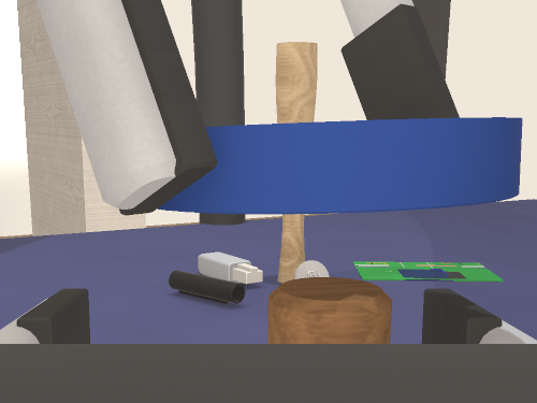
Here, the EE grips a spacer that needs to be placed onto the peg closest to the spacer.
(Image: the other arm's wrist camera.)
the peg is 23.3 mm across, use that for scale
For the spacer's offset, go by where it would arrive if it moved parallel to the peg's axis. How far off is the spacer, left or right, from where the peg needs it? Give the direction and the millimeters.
2 mm left
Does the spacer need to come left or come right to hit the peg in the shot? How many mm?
Right, 2 mm
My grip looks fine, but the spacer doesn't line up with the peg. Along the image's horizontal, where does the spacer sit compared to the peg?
To the left of it.
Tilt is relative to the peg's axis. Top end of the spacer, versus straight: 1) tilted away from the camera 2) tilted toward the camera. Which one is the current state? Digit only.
1
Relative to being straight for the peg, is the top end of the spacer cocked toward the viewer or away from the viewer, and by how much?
Away from the viewer, 2°
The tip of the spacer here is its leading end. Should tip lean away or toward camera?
away
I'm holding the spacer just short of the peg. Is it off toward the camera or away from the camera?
It's off toward the camera.
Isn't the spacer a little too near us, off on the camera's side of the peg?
Yes
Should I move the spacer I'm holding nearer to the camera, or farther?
I should move it farther.
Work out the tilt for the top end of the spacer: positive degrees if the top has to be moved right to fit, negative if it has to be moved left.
+2°
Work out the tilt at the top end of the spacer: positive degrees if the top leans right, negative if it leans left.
-2°
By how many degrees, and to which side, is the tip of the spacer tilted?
2° to the right
